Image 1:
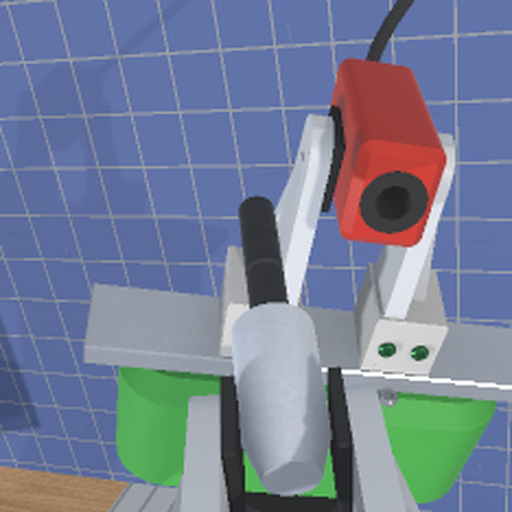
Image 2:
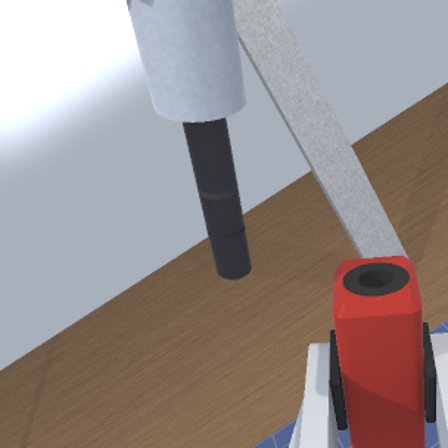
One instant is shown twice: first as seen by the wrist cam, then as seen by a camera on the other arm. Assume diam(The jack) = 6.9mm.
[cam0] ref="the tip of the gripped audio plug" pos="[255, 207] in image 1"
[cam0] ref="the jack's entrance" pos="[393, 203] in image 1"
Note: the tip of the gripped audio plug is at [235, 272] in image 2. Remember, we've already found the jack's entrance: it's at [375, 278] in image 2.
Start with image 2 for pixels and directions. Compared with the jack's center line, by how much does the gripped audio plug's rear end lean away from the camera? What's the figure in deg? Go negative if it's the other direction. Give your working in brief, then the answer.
If it were straight, the gripped audio plug would be seen about 63° from end-on
It's seen about 54° from end-on
Its rear end leans 63 - 54 = 9° towards the camera, so its tip points away from the camera
Final answer: -9

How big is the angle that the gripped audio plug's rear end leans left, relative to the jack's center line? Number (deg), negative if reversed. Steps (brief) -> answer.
Tip at [235, 272]
30 mm back along its center line: [200, 102]
If it were straight, that would be at [190, 93]
The difference has a component of 12.0 px right
At about 6.93 px/mm, that's 12.0 / 6.93 = 1.7 mm
Its rear end leans asin(1.7 / 30) = 3° that way, so its tip points left
Final answer: -3
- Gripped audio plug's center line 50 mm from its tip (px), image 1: [286, 436]
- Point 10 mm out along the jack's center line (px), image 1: [402, 232]
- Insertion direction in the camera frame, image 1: [-0.06, -0.71, 0.70]
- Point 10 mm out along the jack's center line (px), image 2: [372, 228]
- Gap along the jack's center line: 4.6 mm
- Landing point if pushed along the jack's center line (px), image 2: [240, 294]
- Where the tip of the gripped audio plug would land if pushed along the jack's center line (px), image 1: [255, 194]

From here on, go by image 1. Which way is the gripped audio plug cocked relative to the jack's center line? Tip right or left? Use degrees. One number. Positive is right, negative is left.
-1
